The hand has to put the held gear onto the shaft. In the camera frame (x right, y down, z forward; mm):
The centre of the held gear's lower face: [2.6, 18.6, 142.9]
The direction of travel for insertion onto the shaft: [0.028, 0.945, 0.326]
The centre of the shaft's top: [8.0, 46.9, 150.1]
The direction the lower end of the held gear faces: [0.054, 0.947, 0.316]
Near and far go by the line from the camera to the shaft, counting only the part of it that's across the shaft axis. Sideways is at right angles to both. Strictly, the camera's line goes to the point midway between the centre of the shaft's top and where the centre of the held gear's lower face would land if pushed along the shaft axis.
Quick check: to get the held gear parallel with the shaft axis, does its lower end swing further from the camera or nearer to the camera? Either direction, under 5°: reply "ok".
ok

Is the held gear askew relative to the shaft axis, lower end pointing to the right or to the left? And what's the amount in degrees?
1.5° right

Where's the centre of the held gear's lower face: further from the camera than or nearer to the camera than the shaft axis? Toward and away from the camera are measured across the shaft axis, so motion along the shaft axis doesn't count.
Further

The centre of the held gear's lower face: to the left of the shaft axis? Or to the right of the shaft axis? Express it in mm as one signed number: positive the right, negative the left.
-4.6
